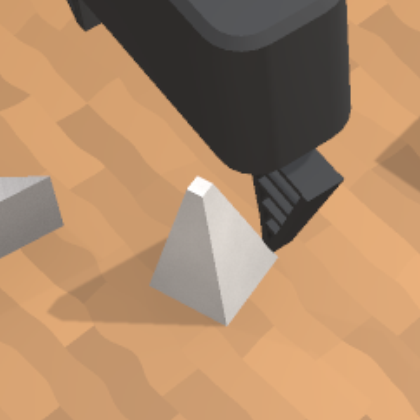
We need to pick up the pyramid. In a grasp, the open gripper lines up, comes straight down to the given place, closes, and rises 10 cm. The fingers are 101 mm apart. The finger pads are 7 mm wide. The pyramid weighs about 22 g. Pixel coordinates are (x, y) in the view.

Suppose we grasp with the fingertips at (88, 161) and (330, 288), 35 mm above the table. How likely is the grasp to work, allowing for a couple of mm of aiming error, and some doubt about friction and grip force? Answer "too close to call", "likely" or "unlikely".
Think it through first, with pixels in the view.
Way in: clear.
The fingers overlap it by 18 mm from their tips.
Width at the pads: 15 mm
Once gripped, the pads press on it about 15° from head-on.
Weight: about 22 g
Center of mass: (209, 246), 2 mm horizontally from the middle of where it's gripped
The pads can hold that.
Answer: likely
